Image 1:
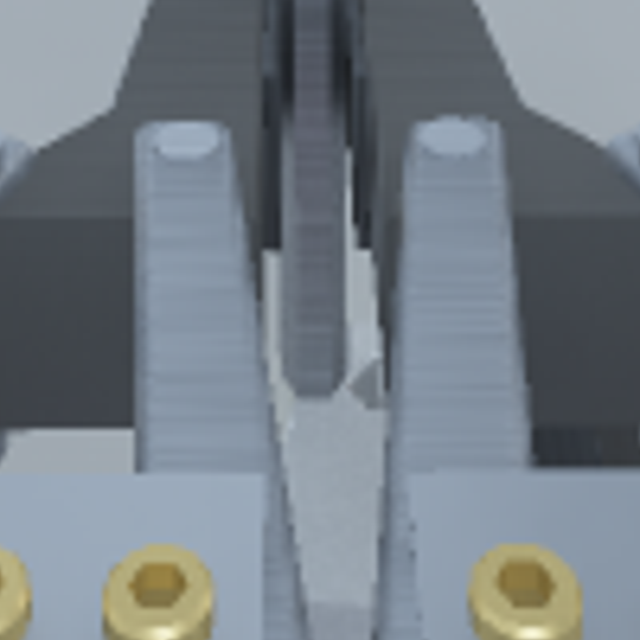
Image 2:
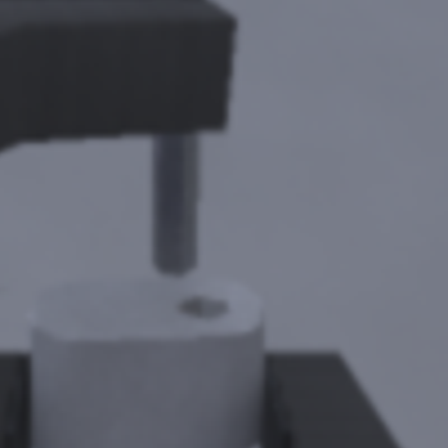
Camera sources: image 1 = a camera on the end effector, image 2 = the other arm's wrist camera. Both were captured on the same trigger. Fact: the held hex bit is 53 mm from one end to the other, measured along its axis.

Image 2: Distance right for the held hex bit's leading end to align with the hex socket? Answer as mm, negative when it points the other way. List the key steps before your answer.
Tip at (174, 266), hex socket at (204, 305)
Gap along the axis ≈ 2.6 mm
Pushed straight in, it lands at (173, 285)
Its miss has a component of 30.8 px left
Scale that way ≈ 7.48 px/mm
Offset = 30.8 / 7.48 = 4.1 mm
Final answer: 4.1
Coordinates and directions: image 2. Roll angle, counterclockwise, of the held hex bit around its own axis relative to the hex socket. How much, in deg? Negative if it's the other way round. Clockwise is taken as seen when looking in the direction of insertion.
12
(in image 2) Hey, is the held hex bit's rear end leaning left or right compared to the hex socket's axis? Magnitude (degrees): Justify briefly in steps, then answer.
Tip at (174, 266)
10 mm back along its center line: (175, 198)
If it were straight, that would be at (174, 195)
The difference has a component of 0.9 px right
At about 7.38 px/mm, that's 0.9 / 7.38 = 0.1 mm
Its rear end leans asin(0.1 / 10) = 1° that way, so its tip points left
Final answer: 1° right
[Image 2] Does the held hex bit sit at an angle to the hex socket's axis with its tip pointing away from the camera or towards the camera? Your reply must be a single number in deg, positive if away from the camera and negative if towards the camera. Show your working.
Tip at (174, 266)
10 mm back along its center line: (175, 198)
If it were straight, that would be at (174, 195)
The difference has a component of 3.0 px towards the camera
At about 2.54 px/mm, that's 3.0 / 2.54 = 1.2 mm
Its rear end leans asin(1.2 / 10) = 7° that way, so its tip points away from the camera
Final answer: 7
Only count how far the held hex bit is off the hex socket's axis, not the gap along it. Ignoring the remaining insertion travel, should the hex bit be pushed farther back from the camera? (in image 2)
No.
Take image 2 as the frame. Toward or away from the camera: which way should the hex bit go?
Toward the camera
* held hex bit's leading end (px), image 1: (313, 378)
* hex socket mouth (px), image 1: (387, 380)
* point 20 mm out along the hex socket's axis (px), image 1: (361, 176)
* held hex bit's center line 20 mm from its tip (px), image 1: (312, 173)
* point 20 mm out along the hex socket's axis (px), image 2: (205, 154)
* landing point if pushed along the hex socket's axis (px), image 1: (317, 405)
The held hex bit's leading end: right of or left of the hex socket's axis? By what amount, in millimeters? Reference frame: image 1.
6.9 mm left
